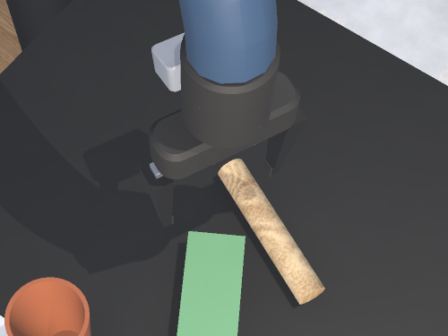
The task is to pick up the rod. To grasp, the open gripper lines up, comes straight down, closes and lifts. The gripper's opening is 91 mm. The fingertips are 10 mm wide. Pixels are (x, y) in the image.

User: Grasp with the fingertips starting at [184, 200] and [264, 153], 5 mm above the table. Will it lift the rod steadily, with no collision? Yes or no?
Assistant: Yes
